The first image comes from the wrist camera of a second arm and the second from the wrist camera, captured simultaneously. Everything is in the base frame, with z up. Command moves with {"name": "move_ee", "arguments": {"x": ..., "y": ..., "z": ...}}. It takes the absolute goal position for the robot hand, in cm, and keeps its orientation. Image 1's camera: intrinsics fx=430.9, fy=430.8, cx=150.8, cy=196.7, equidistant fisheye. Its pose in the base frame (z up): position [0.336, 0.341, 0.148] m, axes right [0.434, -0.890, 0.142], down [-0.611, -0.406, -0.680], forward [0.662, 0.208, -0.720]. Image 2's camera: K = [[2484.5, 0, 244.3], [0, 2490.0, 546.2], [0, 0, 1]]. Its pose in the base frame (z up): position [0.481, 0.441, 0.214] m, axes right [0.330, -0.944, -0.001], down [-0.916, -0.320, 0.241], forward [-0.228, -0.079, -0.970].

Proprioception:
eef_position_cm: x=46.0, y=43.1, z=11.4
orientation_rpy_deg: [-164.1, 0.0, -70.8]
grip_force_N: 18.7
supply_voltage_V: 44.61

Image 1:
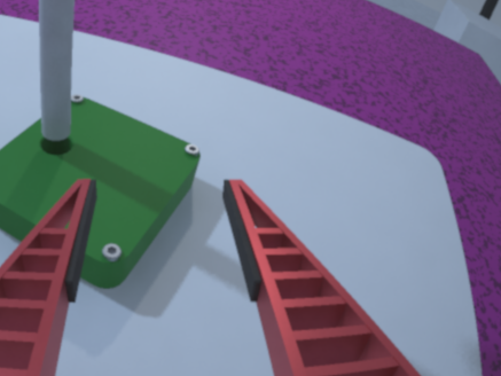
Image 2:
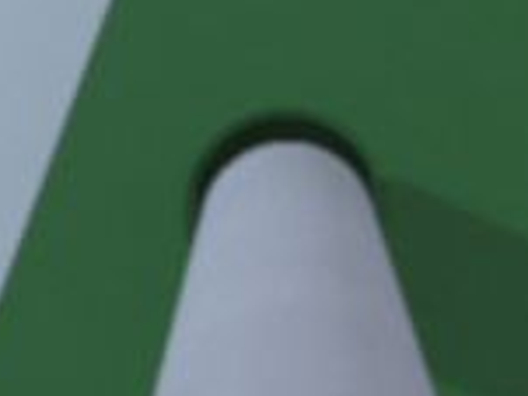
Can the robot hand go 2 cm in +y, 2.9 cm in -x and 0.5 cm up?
{"name": "move_ee", "arguments": {"x": 43.1, "y": 45.1, "z": 11.9}}
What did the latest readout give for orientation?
[-164.1, 0.0, -70.8]
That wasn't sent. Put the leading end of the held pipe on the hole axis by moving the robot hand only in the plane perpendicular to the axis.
{"name": "move_ee", "arguments": {"x": 46.0, "y": 43.1, "z": 11.4}}
